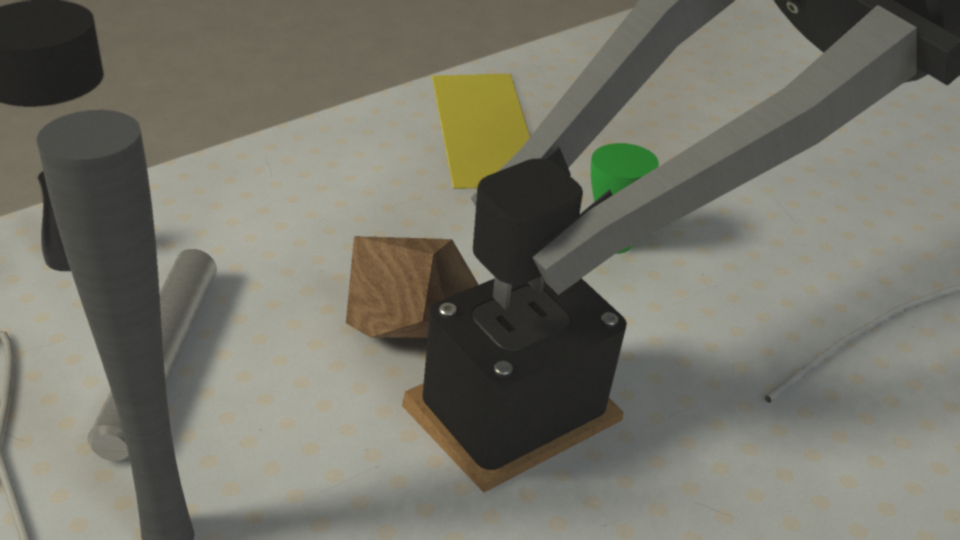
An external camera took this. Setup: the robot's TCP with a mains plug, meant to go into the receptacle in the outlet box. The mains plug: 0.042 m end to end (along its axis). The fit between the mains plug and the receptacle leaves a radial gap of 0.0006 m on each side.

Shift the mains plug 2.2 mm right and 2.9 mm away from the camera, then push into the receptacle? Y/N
No. Swing the mains plug's back end 2° away from the camera, pivoting on its leading end. Then make that move, and push it straight in.
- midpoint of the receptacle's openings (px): (521, 316)
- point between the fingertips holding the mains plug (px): (513, 245)
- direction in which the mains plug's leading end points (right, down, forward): [-0.06, 0.73, 0.68]
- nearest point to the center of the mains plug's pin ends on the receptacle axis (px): (525, 290)
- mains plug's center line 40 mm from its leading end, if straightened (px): (533, 191)
